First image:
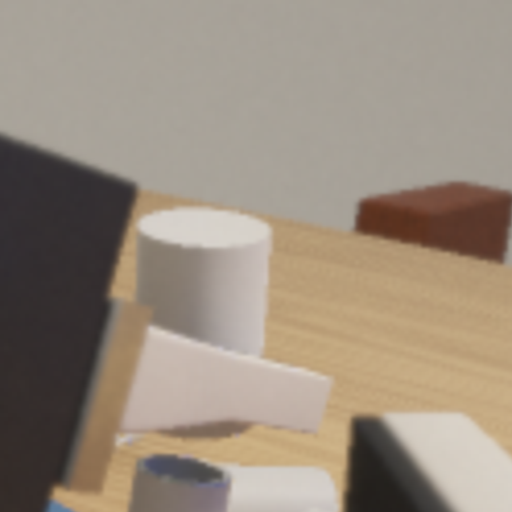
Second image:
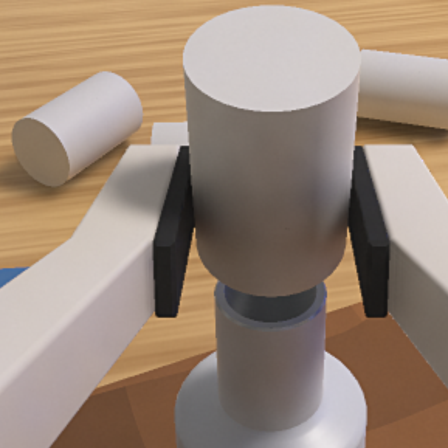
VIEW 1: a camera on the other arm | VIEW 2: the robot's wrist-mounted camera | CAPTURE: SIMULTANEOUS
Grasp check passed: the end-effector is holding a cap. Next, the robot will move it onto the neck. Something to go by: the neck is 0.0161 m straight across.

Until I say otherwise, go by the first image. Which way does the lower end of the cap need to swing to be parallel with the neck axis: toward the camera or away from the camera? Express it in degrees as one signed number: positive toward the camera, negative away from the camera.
9
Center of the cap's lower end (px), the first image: (193,414)
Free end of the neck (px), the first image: (184,469)
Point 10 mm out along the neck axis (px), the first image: (194,409)
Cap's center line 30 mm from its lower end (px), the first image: (203,235)
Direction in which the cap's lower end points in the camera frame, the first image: [0.01, 0.94, 0.34]
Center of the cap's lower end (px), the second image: (271,237)
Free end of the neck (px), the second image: (270,290)
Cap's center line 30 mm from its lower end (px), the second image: (271,63)
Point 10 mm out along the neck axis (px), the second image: (270,233)
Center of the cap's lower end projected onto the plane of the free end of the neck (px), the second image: (271,289)
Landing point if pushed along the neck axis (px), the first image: (184,469)
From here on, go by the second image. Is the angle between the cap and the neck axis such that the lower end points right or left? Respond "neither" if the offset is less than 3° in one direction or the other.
neither
